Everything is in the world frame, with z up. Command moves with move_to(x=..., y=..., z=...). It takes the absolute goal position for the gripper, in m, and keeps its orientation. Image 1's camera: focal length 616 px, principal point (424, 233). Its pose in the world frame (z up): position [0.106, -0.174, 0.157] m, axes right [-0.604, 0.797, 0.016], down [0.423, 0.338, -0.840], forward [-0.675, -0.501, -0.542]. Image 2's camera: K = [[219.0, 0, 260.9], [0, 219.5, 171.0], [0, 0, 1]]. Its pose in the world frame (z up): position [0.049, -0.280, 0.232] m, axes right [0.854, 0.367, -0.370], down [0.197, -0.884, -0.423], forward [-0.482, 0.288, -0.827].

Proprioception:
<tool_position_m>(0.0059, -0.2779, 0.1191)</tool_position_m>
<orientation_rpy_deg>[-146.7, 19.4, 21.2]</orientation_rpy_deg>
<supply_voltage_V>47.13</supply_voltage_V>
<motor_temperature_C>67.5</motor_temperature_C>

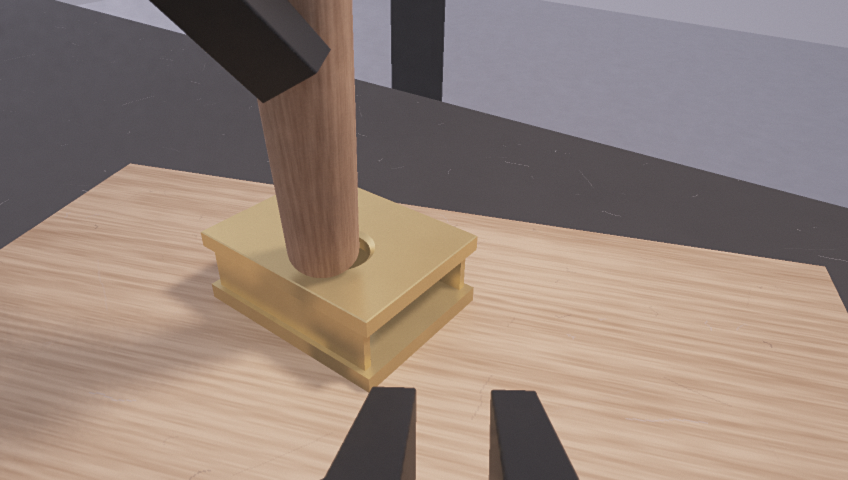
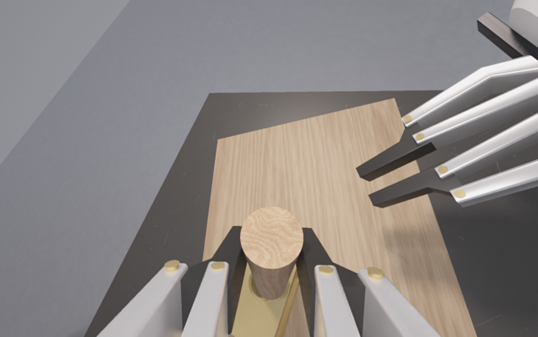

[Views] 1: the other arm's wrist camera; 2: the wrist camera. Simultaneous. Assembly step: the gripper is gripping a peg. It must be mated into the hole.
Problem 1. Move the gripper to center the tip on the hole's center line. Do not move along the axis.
move_to(x=-0.0030, y=-0.2812, z=0.1191)
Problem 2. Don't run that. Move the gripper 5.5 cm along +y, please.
move_to(x=0.0059, y=-0.2229, z=0.1191)
